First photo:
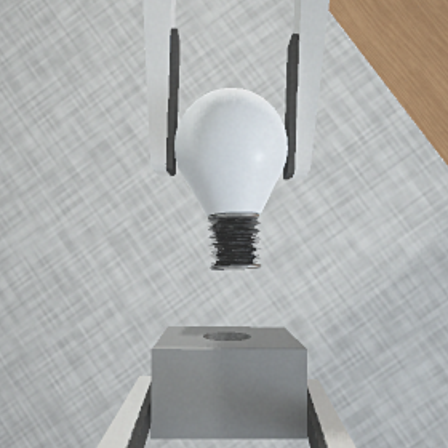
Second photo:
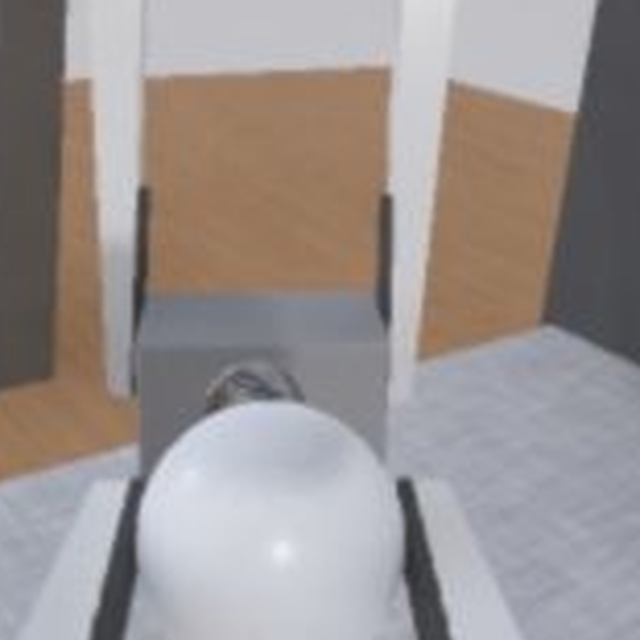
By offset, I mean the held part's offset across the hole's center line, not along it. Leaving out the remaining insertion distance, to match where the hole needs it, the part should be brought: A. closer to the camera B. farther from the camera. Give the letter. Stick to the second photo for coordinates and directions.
B

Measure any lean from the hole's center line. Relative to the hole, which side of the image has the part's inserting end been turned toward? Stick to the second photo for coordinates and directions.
Left

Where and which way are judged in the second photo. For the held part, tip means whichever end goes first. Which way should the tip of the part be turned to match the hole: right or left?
Right

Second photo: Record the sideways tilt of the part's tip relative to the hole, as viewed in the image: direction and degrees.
Left, 3°

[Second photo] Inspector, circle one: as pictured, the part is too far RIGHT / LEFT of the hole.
Left

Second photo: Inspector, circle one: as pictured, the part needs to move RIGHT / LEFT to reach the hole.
Right

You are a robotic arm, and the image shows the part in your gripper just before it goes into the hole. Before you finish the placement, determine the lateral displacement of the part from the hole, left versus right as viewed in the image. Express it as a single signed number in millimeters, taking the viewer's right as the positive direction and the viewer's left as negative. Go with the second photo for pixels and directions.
-2 mm
